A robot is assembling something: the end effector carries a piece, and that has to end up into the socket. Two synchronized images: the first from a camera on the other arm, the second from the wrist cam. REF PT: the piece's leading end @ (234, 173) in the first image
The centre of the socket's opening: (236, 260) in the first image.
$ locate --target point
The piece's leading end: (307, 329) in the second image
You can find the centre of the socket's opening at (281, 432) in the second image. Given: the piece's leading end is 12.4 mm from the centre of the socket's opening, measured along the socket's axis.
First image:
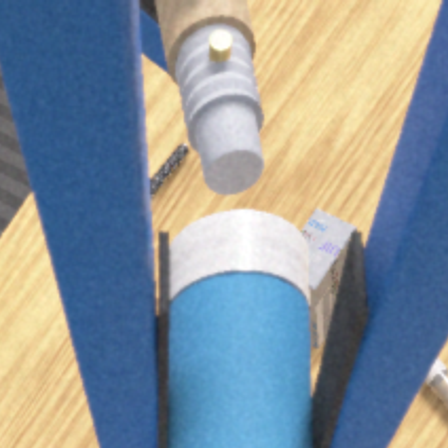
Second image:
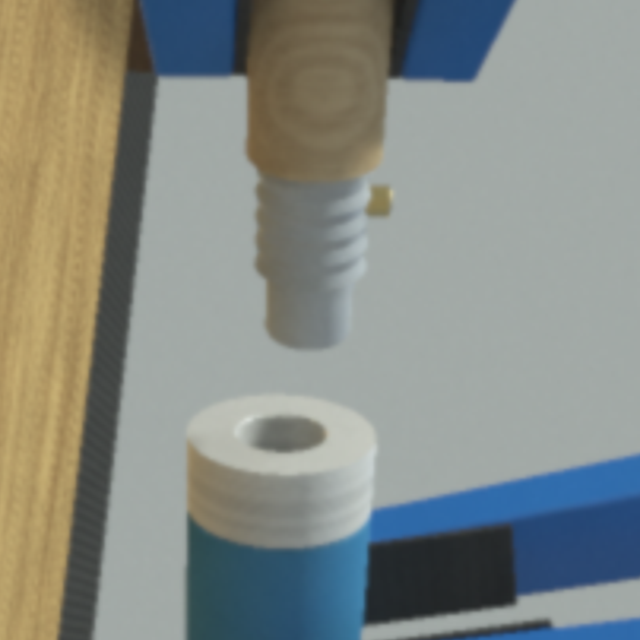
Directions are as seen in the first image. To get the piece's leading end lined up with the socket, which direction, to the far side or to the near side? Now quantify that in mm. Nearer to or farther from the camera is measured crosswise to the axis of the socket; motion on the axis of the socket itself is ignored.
Far side, 2.4 mm
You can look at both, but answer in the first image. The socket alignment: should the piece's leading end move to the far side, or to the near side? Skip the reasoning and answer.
Far side
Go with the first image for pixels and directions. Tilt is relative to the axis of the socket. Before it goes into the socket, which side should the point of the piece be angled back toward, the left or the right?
It should be angled back toward the left.
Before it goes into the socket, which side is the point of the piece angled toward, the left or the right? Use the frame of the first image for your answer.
It's angled toward the right.
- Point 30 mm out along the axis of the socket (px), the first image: (234, 81)
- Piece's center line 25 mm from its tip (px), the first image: (206, 29)
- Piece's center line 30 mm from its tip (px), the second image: (318, 56)
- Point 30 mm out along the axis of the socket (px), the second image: (291, 166)
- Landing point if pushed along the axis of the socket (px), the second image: (302, 434)
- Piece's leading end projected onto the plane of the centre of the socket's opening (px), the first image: (235, 249)
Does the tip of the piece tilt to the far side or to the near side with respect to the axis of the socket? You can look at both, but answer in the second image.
Far side
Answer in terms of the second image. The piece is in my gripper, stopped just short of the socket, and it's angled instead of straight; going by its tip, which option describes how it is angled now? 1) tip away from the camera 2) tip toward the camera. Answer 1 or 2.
1
